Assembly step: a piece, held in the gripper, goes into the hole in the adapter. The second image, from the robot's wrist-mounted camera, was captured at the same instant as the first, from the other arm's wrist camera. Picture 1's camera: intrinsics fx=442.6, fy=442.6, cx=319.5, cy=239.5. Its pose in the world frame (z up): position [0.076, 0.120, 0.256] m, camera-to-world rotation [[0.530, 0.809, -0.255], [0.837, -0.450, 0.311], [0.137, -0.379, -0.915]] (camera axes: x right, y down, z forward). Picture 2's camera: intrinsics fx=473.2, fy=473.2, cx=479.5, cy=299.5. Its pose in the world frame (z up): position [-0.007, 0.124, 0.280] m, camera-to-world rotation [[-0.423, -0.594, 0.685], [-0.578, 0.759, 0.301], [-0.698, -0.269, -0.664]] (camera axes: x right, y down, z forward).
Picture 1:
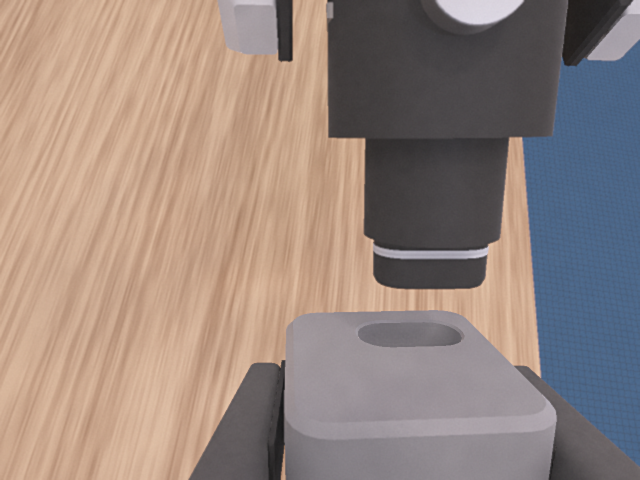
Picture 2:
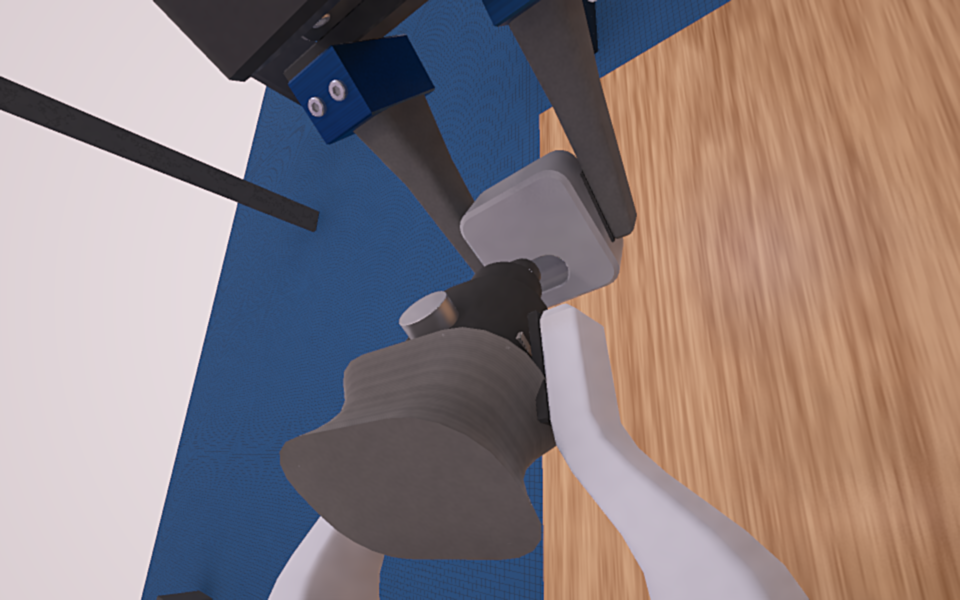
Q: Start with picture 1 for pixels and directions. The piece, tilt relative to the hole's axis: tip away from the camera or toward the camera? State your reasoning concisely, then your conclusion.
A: Tip at (427, 279)
30 mm back along its center line: (439, 53)
If it were straight, that would be at (441, 54)
The difference has a component of 1.3 px toward the camera
At about 1.52 px/mm, that's 1.3 / 1.52 = 0.9 mm
Its rear end leans asin(0.9 / 30) = 2° that way, so its tip points away from the camera
Answer: Away
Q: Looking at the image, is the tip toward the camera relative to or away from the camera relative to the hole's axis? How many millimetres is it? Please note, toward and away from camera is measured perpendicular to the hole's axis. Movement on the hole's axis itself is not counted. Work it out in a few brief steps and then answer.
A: Picture 1: tip at (427, 279), hole at (409, 332)
Picture 2: tip at (511, 277), hole at (538, 276)
Let g be the gap along the axis, d the offset away from picture 1's camera, and s the offset to the right in picture 1
s ≈ 2.3 mm
In picture 1 it looks 7.6 mm out along the axis: 0.92 g + 0.4 d - 0.01 s = 7.6
In picture 2 it looks -6.1 mm across the axis (right is positive): 0.55 d - 0.84 s = -6.1
Solving: g = 11.6 mm, d = -7.6 mm
Answer: Toward, 7.6 mm
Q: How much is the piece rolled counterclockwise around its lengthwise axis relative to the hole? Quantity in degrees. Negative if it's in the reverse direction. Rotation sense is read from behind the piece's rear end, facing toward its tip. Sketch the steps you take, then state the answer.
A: Across its tip, its midline runs from (375, 279) to (479, 279)
Matched to the hole, that would run from (376, 281) to (478, 277)
So it's rolled about 5° clockwise
Answer: -5
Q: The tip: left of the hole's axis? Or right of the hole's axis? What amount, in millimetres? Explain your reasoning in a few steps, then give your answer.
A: Tip at (427, 279), hole at (409, 332)
Gap along the axis ≈ 11.6 mm
Pushed straight in, it lands at (423, 354)
Its miss has a component of 15.3 px right
Scale that way ≈ 6.56 px/mm
Offset = 15.3 / 6.56 = 2.3 mm
Answer: Right, 2.3 mm
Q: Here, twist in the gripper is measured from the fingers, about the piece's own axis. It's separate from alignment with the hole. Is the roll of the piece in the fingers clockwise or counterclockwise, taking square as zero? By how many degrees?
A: Clockwise, 5°
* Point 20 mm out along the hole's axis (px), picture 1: (415, 212)
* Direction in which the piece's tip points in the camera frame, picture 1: [0.01, 0.97, 0.24]
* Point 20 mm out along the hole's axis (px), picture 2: (520, 321)
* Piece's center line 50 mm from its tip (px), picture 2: (434, 430)
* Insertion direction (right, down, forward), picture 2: [0.30, -0.57, 0.77]
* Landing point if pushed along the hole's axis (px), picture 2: (522, 253)
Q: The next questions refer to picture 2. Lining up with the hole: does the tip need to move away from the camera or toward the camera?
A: Away
